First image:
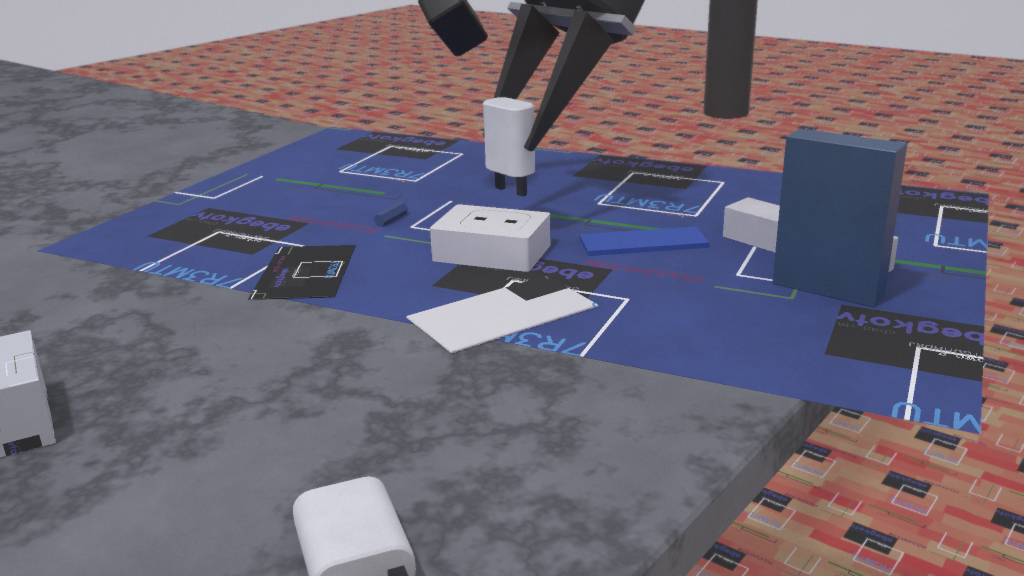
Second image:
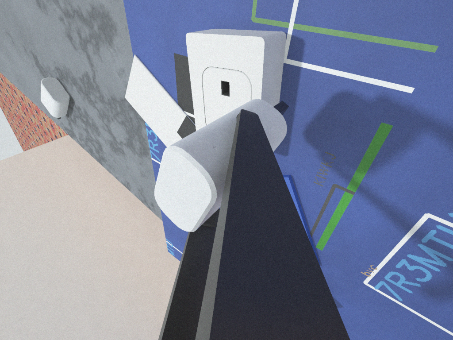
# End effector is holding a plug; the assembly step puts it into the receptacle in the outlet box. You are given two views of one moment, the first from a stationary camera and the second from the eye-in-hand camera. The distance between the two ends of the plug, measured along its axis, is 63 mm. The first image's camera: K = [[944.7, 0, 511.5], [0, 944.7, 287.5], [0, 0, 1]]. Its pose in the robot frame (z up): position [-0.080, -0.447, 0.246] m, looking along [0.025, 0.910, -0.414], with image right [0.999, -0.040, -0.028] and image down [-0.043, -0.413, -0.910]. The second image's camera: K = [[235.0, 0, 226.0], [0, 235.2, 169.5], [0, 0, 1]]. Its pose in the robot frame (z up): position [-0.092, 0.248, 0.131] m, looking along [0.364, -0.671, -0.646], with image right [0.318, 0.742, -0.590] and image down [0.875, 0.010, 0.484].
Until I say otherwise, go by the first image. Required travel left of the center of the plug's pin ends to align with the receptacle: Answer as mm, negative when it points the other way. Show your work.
Tip at [511, 192], receptacle at [495, 219]
Gap along the axis ≈ 8.6 mm
Pushed straight in, it lands at [511, 203]
Its miss has a component of 16.2 px right
Scale that way ≈ 1.45 px/mm
Offset = 16.2 / 1.45 = 11.2 mm
=> 11.2
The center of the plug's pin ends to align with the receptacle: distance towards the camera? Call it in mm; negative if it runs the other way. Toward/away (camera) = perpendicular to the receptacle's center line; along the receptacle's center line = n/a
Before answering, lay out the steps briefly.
The first image: tip at [511, 192], receptacle at [495, 219]
The second image: tip at [270, 125], receptacle at [225, 107]
Let g be the gap along the axis, d the offset away from the first image's camera, and s the offset to the right in the first image
s ≈ 11.2 mm
In the first image it looks 19.2 mm out along the axis: 0.94 g + 0.35 d = 19.2
In the second image it looks -16.0 mm out along the axis: 0.66 g - 0.73 d + 0.16 s = -16.0
Solving: g = 8.5 mm, d = 32.1 mm
=> 32.1
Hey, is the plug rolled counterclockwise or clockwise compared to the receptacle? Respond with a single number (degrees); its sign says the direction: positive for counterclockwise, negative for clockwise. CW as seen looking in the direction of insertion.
-28
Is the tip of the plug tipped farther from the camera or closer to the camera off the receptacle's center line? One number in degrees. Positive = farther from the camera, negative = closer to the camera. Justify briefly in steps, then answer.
If it were straight, the plug would be seen about 71° from end-on
It's seen about 71° from end-on
Its back end leans 71 - 71 = 0°
=> 0
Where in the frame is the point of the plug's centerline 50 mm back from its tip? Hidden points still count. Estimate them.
[508, 122]
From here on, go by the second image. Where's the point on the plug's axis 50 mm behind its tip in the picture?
[205, 175]
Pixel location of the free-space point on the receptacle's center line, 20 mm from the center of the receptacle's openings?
[203, 119]
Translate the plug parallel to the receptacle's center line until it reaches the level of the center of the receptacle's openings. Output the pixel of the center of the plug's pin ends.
[278, 119]
